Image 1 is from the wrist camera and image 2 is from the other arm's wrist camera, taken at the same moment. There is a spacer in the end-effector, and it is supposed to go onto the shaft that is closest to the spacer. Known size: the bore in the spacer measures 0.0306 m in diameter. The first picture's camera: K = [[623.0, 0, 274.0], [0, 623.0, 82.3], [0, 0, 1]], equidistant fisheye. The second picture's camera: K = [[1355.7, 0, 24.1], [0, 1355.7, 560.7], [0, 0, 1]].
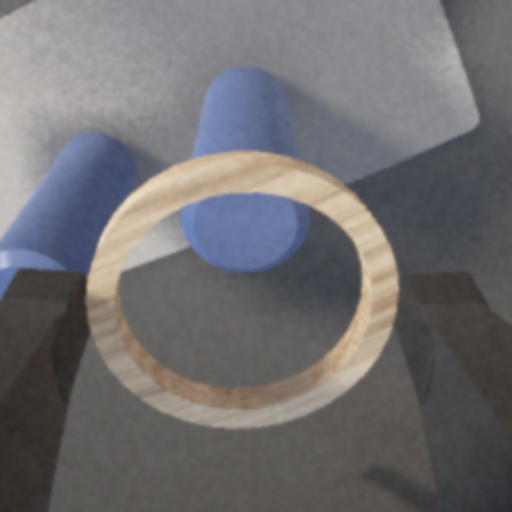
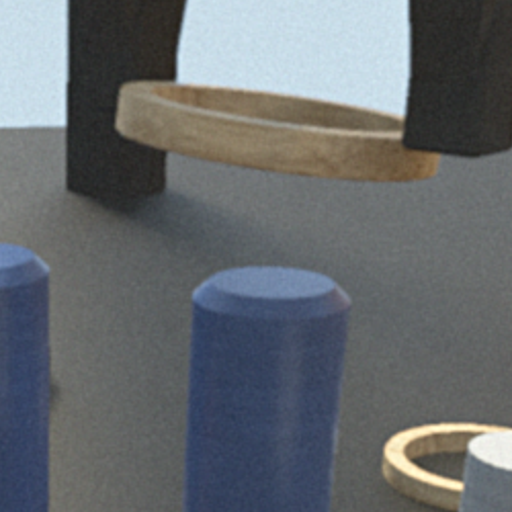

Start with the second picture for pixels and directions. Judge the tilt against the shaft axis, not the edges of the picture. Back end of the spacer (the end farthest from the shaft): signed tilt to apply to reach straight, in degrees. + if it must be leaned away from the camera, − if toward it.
-1.7°
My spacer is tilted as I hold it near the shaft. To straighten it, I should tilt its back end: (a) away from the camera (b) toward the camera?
b
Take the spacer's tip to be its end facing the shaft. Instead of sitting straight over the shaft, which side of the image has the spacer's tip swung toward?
Left
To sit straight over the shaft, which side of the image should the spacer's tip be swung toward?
Right
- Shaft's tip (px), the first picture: x=245, y=225
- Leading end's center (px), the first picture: x=242, y=293
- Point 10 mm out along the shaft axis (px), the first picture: x=245, y=262
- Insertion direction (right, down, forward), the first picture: [-0.04, -0.27, 0.96]
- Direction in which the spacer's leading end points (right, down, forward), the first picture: [-0.12, -0.18, 0.98]
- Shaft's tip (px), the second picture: x=271, y=281
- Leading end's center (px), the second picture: x=274, y=149
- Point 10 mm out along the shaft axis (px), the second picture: x=278, y=198
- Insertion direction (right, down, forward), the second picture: [0.01, 0.90, 0.44]
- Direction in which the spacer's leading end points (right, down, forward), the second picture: [-0.11, 0.90, 0.43]
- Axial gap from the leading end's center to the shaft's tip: 15.7 mm
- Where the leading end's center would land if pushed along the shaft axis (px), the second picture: x=264, y=282
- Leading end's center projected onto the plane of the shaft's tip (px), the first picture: x=242, y=231
